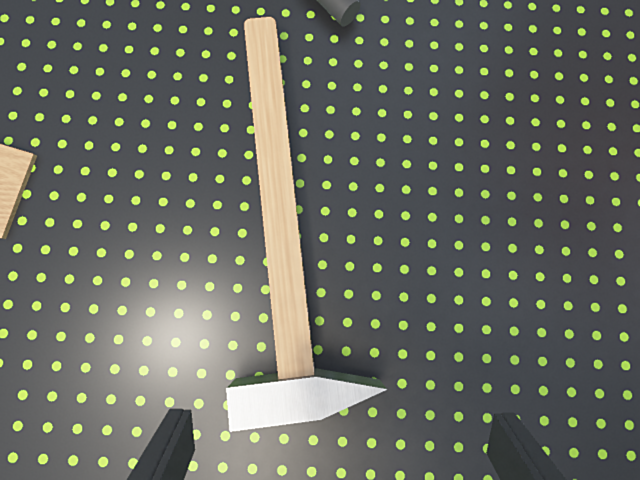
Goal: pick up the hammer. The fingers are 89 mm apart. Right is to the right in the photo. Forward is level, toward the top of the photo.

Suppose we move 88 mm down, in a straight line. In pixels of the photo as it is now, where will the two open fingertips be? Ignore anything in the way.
(246, 367) and (411, 369)

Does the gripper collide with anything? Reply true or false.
true
